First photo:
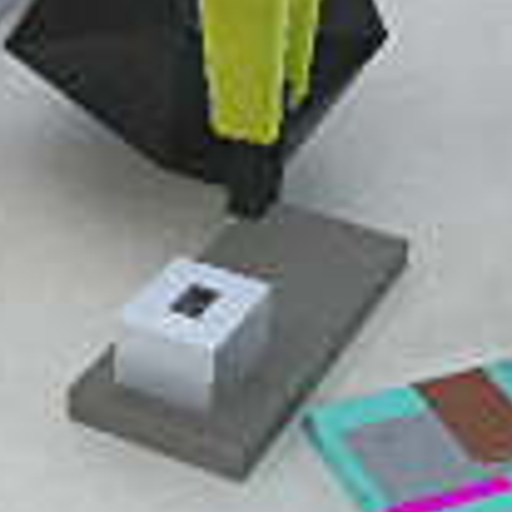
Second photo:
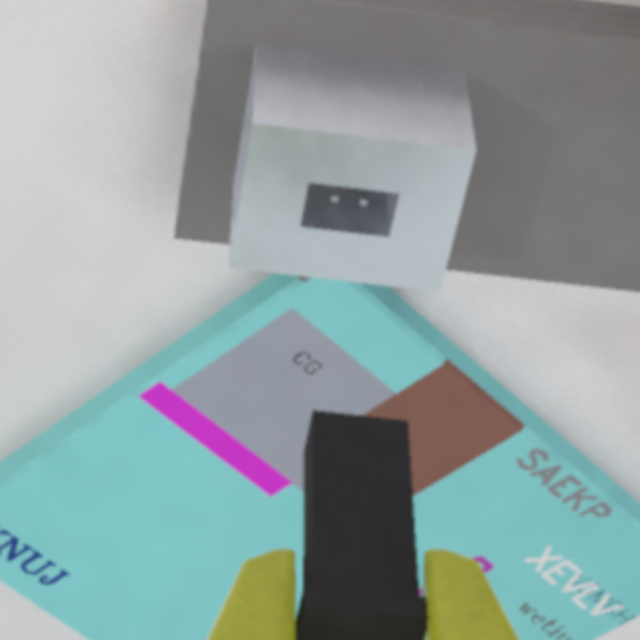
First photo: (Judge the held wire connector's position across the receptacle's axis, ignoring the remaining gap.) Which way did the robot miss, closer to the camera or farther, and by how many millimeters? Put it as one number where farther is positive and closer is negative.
-2.4 mm
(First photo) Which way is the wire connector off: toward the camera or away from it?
Toward the camera, 2.4 mm.
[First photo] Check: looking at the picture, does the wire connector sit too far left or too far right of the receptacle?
Too far right
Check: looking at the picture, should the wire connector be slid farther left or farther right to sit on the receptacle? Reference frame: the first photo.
Farther left
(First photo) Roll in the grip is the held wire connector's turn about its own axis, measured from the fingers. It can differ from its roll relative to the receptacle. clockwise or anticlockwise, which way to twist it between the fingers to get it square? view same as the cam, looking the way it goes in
anticlockwise
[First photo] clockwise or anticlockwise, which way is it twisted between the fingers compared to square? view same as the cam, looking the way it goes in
clockwise
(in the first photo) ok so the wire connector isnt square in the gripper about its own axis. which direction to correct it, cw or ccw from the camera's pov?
ccw
